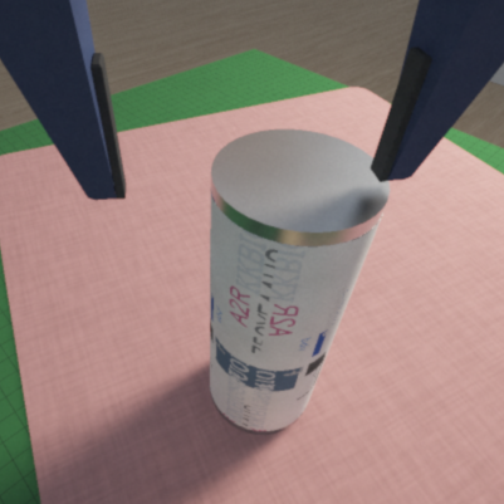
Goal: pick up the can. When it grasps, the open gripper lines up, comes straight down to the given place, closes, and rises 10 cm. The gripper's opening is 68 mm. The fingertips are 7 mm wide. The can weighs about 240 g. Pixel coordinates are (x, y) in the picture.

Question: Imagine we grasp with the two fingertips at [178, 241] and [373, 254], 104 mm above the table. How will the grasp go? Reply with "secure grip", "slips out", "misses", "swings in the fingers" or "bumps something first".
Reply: secure grip
